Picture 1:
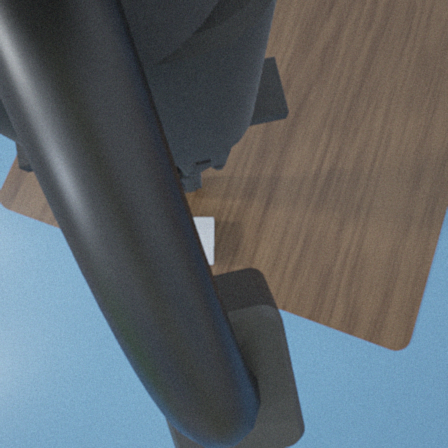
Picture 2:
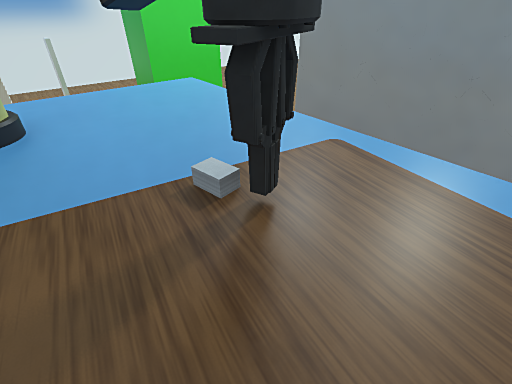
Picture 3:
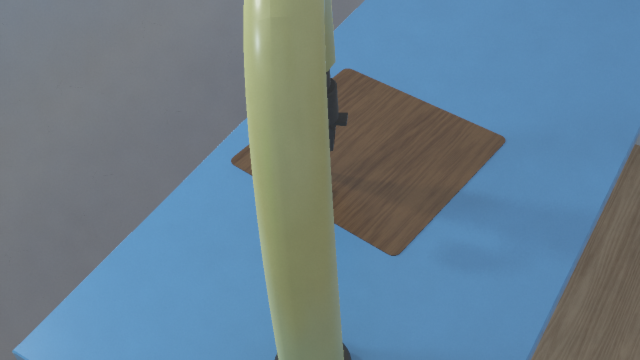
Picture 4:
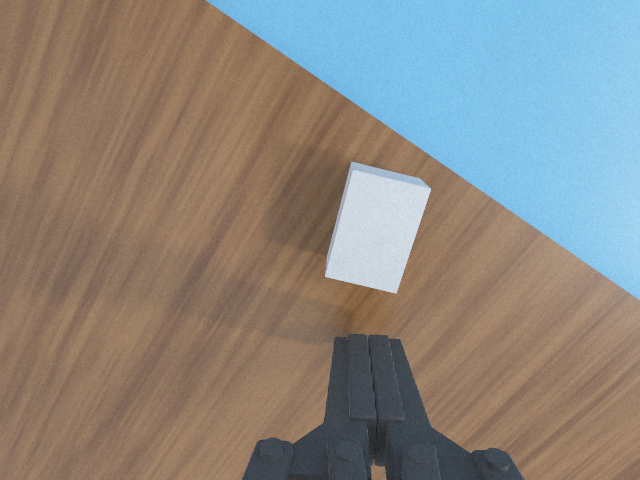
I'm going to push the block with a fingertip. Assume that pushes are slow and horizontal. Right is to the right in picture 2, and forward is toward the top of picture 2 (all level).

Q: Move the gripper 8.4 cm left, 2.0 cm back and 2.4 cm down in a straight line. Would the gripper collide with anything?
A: Yes
